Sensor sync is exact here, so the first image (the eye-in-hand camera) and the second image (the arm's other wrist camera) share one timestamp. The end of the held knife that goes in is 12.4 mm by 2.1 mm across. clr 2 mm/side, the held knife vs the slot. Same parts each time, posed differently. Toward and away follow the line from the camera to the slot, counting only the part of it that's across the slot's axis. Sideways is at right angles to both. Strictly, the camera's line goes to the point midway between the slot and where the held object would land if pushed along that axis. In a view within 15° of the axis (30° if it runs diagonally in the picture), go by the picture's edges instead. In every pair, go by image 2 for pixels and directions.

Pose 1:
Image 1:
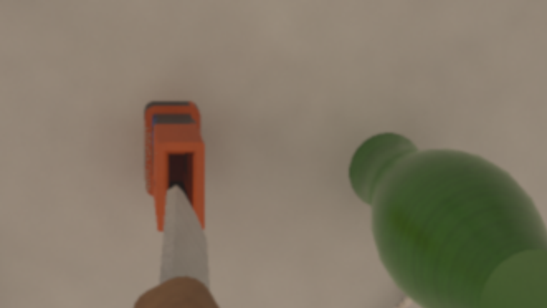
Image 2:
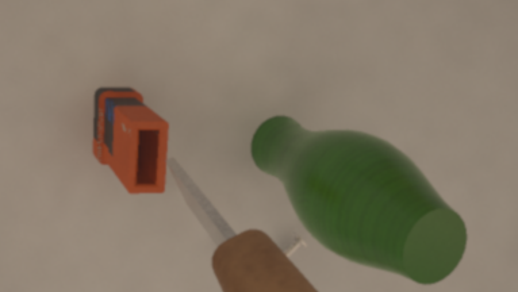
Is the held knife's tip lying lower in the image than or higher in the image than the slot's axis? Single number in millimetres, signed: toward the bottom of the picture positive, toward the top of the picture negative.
-3.3
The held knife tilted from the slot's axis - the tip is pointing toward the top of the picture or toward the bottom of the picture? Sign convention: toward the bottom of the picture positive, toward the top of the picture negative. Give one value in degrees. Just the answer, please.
0
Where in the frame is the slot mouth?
[148, 158]
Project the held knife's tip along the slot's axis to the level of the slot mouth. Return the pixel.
[148, 147]

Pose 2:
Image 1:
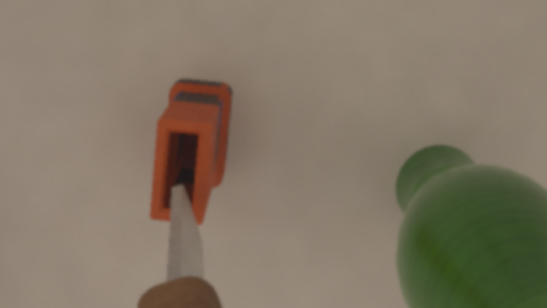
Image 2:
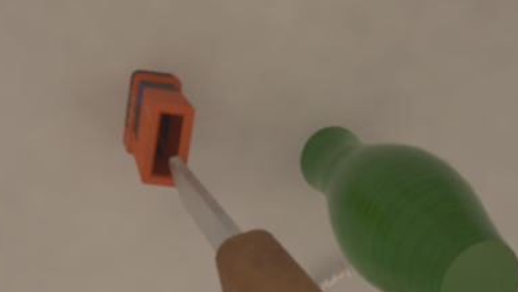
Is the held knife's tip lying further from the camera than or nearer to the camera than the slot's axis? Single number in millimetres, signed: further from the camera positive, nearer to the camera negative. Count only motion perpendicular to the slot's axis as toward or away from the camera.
6.3
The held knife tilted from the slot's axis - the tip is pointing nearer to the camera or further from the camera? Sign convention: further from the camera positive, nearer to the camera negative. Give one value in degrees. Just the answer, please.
-3
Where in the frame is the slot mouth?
[168, 145]
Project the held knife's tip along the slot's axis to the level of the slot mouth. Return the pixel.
[172, 170]

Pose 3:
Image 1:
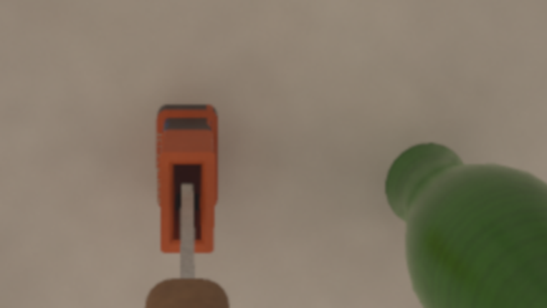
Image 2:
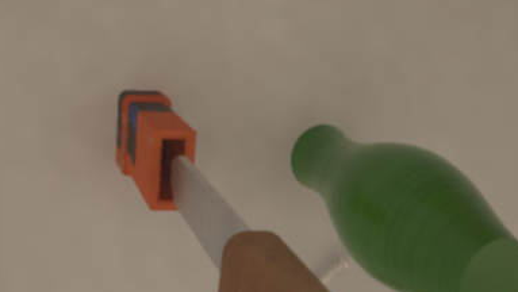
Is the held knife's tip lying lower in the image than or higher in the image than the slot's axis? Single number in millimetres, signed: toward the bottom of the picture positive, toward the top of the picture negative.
0.0
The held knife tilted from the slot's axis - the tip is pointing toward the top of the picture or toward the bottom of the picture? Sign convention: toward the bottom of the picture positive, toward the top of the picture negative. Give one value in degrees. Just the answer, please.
0
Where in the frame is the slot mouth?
[172, 170]
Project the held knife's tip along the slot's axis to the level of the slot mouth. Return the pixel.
[172, 170]

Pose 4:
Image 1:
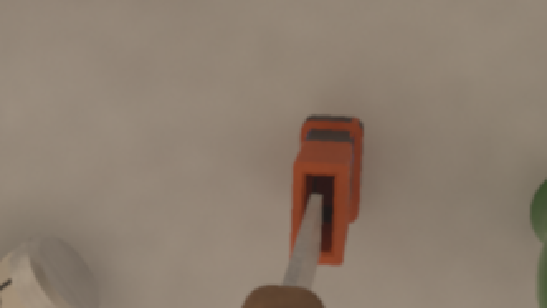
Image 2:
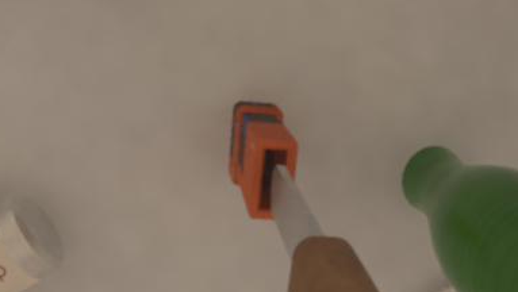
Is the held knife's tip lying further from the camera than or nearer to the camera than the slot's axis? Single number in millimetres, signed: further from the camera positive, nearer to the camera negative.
0.0
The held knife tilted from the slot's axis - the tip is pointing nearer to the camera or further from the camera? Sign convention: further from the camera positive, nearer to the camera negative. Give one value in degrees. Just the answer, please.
0
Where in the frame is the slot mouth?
[273, 180]
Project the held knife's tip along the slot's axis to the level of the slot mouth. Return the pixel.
[273, 180]
